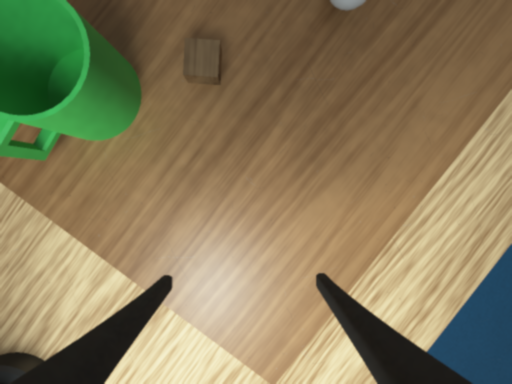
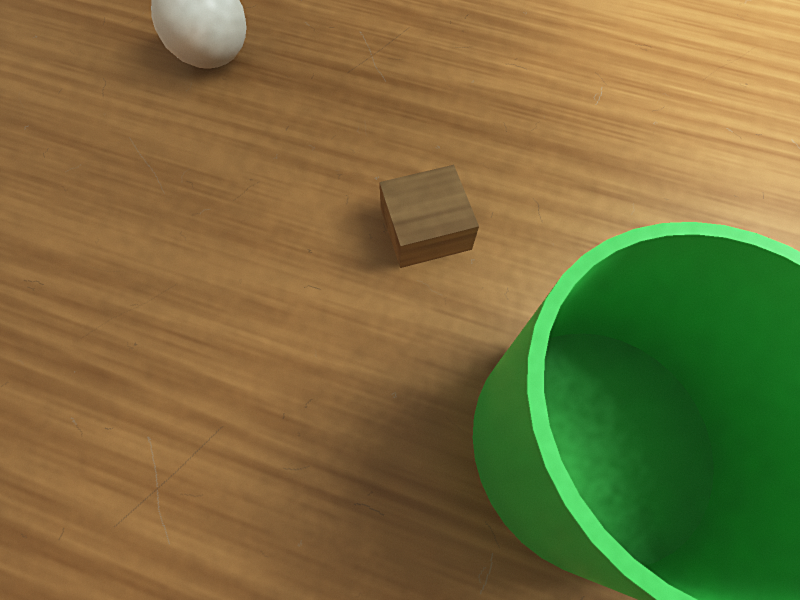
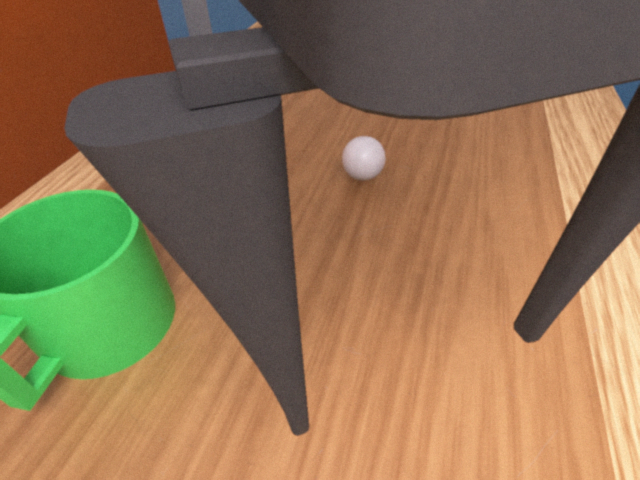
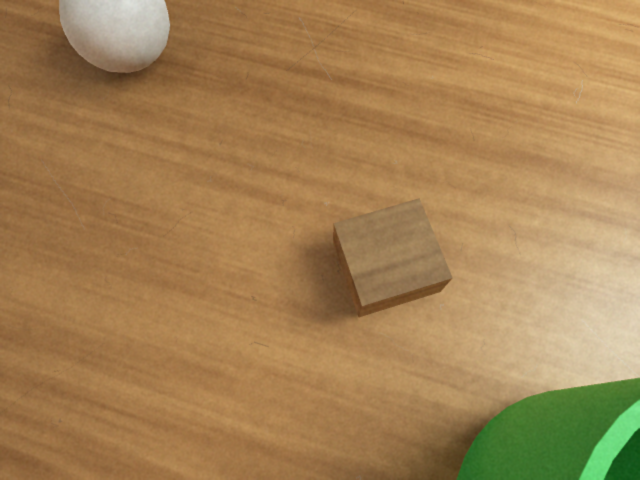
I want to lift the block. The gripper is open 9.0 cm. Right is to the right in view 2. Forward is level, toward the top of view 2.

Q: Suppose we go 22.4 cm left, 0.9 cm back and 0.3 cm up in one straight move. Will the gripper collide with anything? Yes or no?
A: No
